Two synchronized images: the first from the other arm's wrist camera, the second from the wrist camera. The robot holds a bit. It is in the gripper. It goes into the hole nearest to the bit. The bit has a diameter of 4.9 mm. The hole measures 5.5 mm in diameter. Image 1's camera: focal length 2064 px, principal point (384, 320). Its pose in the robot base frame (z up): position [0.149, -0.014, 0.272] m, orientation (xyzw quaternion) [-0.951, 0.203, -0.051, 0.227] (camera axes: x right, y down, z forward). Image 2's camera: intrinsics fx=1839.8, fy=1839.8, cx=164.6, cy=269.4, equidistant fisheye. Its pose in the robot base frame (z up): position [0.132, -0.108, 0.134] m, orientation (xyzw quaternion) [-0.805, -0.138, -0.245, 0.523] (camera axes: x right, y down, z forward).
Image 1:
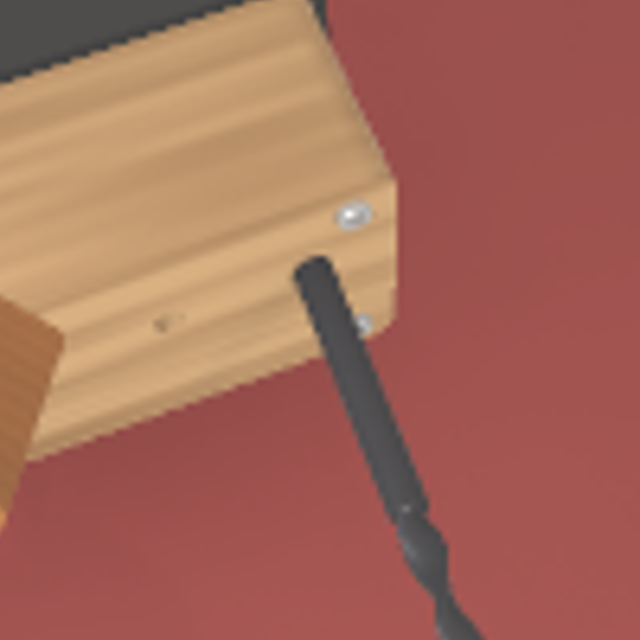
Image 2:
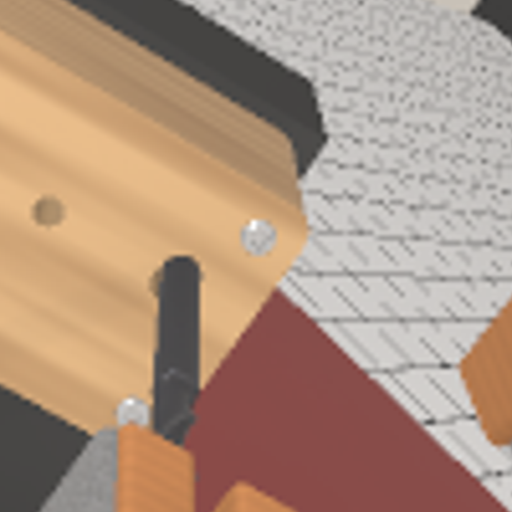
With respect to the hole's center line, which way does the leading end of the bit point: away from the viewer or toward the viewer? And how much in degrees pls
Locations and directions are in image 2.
1 degree away

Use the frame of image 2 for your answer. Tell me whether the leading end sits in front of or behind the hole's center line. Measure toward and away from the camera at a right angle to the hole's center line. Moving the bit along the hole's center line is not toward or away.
In front

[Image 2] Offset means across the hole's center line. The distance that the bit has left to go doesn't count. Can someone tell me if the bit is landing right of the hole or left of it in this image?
It's landing right of it.

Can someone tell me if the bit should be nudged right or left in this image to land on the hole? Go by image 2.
It should be nudged left.
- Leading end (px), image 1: (311, 265)
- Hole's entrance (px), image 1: (312, 271)
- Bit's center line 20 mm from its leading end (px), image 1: (369, 412)
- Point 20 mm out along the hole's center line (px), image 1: (376, 415)
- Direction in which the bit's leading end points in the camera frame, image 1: [-0.35, -0.84, 0.42]
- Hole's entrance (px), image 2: (173, 284)
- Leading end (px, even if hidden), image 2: (180, 271)
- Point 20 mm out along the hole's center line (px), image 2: (175, 357)
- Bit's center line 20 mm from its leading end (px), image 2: (177, 341)
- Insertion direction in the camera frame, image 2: [-0.01, -0.40, 0.92]
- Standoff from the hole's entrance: 0.2 mm
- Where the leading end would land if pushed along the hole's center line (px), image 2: (180, 271)
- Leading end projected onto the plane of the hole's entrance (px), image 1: (310, 264)

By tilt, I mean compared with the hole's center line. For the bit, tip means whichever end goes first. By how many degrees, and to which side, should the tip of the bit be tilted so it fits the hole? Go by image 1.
2° to the left

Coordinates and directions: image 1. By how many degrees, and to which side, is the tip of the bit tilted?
2° to the right
